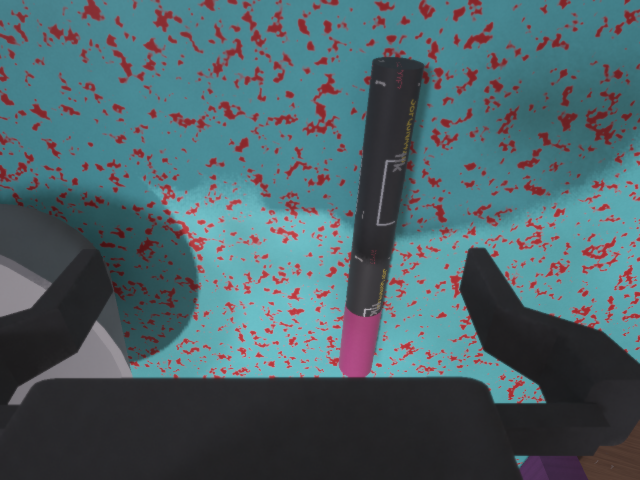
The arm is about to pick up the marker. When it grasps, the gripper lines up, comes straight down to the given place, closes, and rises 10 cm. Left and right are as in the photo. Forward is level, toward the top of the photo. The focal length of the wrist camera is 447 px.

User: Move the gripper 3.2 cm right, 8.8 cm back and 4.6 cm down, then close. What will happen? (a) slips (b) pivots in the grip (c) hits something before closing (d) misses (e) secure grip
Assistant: e

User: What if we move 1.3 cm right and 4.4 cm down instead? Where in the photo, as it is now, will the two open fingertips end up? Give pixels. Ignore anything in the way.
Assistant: (188, 196) and (466, 195)

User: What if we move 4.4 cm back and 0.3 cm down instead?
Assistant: (144, 365) and (438, 364)
